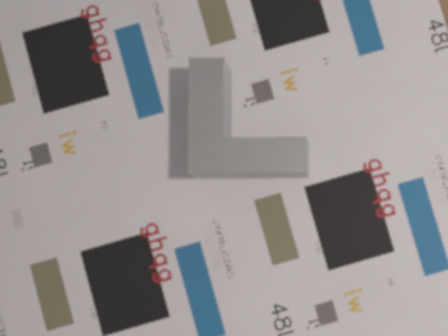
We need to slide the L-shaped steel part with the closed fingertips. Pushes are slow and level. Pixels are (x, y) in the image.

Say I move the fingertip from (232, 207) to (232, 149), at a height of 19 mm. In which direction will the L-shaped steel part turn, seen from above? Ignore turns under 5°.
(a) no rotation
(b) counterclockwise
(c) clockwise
a
